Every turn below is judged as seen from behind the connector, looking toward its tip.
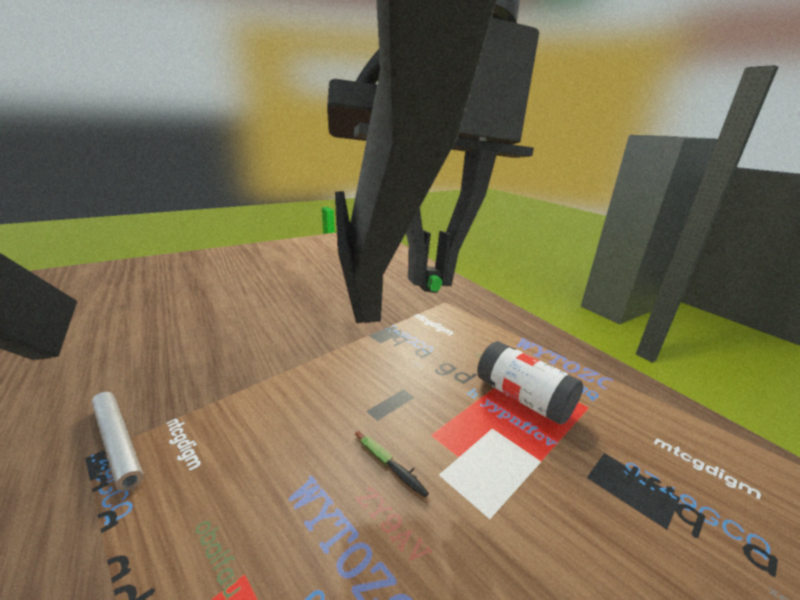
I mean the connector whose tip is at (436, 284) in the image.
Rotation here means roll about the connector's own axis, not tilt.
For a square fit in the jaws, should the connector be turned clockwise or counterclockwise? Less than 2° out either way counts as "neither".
clockwise
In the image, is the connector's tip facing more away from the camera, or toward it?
toward
